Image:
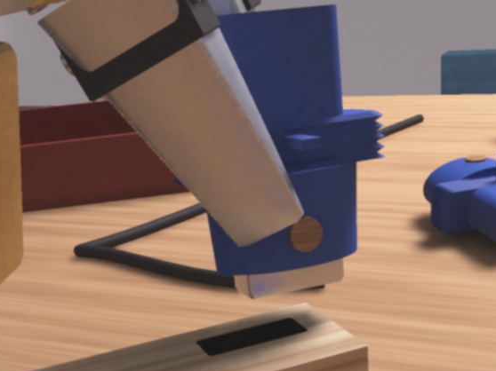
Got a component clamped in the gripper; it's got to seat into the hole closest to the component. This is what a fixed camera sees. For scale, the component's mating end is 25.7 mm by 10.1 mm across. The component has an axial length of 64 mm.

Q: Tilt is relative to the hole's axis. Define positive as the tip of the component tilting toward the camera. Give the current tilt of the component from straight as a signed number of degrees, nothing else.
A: 6

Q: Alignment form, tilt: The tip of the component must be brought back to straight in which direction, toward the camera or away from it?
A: The tip must be brought back 6° away from the camera.

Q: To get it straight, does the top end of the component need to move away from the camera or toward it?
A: Toward

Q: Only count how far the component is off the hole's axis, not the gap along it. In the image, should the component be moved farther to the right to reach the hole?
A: No

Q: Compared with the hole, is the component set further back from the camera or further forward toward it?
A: Further back
